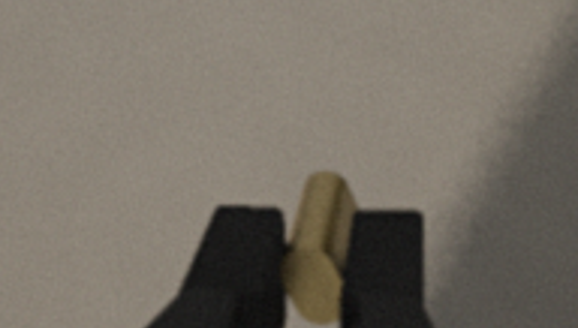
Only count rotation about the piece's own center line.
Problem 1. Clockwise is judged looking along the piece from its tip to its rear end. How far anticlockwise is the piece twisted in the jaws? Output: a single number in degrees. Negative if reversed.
-23
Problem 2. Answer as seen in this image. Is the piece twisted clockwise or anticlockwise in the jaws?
anticlockwise
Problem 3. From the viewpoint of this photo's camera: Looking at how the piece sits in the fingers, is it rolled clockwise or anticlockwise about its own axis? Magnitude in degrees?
23° anticlockwise
